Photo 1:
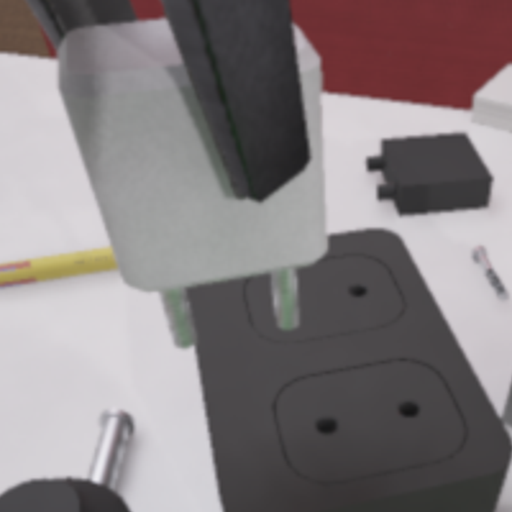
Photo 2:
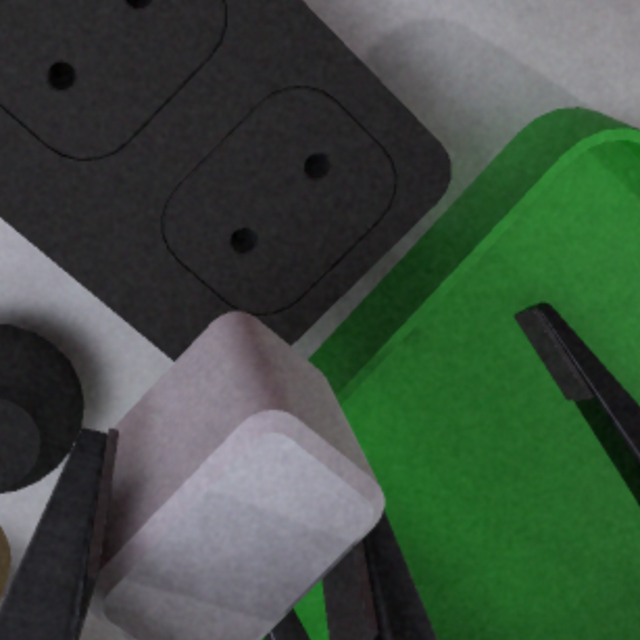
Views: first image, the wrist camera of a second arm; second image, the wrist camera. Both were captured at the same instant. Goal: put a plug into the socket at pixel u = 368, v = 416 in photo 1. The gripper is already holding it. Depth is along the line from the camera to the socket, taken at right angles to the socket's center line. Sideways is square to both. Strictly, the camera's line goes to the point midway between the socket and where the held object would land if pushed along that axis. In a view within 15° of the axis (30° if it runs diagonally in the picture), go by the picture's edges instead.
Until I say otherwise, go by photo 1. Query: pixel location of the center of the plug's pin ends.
(238, 333)
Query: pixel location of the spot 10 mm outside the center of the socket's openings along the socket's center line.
(369, 384)
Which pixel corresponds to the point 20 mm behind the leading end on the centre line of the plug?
(219, 232)
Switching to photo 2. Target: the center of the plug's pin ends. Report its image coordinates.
(195, 364)
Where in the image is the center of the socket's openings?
(280, 204)
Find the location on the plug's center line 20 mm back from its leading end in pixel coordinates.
(210, 432)
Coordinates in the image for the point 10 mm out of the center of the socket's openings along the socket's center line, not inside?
(292, 223)
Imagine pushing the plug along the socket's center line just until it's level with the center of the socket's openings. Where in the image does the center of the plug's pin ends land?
(177, 293)
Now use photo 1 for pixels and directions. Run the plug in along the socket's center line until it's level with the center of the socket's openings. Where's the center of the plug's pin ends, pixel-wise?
(256, 431)
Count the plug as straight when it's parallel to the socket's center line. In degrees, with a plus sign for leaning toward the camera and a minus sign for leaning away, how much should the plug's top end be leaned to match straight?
+2°
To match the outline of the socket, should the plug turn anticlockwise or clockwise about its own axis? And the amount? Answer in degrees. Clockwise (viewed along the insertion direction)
2° clockwise
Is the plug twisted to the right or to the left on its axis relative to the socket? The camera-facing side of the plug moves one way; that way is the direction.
right
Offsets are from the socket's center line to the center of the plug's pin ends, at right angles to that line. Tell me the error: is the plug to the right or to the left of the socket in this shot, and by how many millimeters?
To the left, 24.8 millimeters
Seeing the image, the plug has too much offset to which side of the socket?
The left
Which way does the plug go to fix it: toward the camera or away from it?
Away from the camera, 1.9 mm.
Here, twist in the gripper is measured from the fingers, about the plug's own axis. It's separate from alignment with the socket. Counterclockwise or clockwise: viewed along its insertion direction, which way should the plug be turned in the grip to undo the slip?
It should be turned counterclockwise in the grip.
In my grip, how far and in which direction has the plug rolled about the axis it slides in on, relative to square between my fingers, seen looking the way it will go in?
28° clockwise
